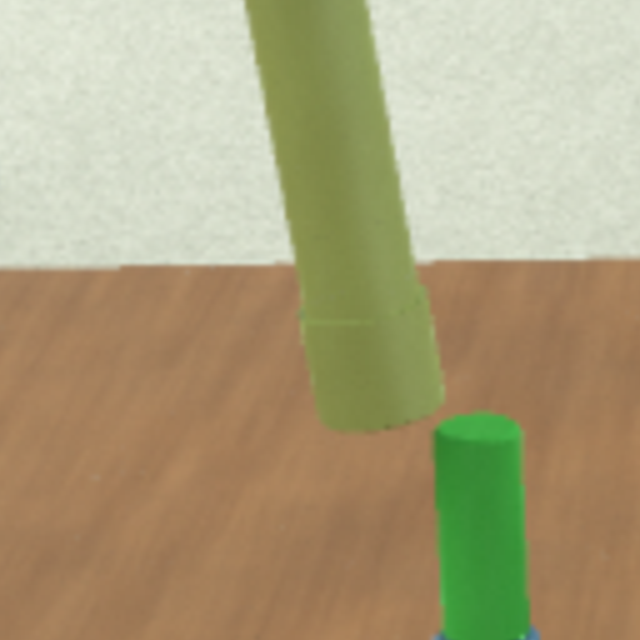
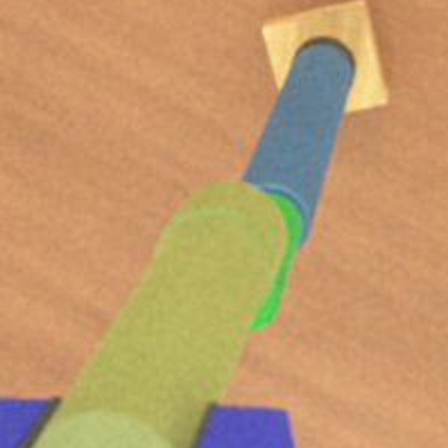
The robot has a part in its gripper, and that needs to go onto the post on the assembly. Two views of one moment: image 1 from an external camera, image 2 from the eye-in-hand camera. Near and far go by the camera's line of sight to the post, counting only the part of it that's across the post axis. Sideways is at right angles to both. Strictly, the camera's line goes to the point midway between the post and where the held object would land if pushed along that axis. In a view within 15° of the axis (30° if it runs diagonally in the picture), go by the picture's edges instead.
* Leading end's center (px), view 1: (382, 408)
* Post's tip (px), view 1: (476, 426)
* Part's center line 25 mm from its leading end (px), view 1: (348, 229)
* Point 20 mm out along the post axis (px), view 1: (469, 282)
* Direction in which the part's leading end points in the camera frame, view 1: [0.15, 0.92, 0.37]
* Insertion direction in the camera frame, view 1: [0.03, 0.94, 0.34]
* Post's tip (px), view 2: (241, 300)
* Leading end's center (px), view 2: (230, 234)
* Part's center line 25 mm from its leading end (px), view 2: (202, 290)
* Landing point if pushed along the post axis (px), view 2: (236, 220)
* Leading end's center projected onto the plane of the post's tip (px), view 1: (384, 444)
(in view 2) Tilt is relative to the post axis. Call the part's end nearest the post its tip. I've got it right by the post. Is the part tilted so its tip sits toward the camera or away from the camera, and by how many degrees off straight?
Tip away from the camera, 7°
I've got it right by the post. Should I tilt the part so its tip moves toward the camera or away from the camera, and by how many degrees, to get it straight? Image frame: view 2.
Tip toward the camera, 7°
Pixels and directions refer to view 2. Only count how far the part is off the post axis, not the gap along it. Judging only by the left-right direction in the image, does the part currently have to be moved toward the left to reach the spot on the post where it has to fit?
No
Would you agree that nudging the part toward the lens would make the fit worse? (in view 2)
Yes
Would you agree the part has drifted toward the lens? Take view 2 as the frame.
Yes
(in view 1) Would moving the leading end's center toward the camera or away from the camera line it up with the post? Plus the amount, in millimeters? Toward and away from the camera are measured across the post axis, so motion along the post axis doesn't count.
Away, 5.6 mm
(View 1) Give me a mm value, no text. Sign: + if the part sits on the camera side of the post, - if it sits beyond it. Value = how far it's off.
5.6
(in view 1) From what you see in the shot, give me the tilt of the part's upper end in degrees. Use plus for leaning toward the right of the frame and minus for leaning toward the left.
-7°
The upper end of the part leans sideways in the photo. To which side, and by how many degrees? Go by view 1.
Left, 7°
